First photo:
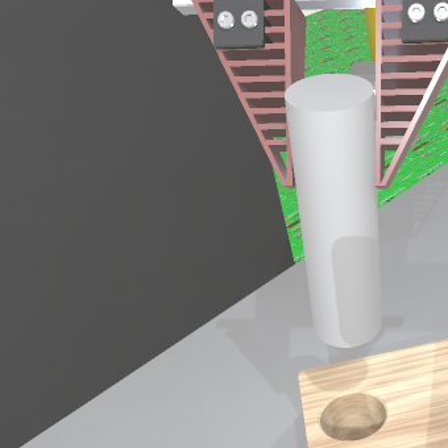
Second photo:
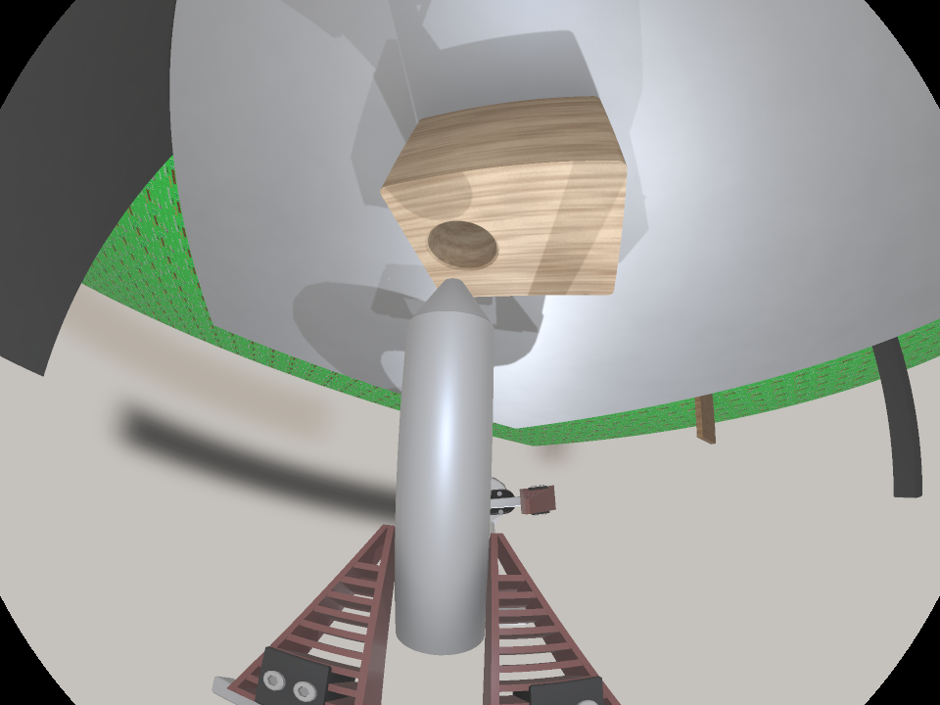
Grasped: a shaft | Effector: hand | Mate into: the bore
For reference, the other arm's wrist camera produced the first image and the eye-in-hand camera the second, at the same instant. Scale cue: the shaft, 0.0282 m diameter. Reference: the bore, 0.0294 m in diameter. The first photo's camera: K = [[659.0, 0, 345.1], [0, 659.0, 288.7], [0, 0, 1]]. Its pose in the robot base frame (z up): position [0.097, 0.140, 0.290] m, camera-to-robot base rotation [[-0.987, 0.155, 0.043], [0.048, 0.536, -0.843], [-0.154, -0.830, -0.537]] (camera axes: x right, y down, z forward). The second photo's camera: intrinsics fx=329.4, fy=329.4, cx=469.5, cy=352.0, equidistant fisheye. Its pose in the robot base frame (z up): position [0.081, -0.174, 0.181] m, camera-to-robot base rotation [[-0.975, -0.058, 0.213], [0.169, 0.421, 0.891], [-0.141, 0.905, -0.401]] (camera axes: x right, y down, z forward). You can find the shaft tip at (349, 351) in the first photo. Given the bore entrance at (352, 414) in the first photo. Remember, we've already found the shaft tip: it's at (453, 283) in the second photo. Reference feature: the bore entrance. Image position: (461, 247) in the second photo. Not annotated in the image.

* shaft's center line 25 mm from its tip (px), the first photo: (346, 308)
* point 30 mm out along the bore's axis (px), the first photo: (342, 361)
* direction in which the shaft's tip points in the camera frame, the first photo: [0.06, 0.76, 0.65]
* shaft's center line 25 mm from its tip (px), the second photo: (449, 352)
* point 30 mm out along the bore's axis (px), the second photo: (449, 307)
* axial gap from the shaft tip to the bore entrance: 26 mm
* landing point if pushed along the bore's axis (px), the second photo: (464, 229)
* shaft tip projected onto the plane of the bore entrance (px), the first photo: (358, 397)
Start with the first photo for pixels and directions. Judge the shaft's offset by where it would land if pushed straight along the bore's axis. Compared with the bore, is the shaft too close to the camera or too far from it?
Too far
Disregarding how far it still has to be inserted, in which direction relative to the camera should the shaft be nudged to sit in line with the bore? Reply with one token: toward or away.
toward
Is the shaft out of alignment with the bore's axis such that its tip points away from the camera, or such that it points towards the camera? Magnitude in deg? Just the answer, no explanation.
8° away
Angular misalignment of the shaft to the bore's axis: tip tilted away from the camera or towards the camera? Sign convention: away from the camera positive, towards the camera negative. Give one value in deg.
8
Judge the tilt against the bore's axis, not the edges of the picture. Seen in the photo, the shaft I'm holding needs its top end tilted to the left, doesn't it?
Yes
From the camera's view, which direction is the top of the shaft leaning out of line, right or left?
Right
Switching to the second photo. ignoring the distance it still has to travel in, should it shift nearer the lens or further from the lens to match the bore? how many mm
further from the lens, 11 mm
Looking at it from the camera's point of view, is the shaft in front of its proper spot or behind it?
front
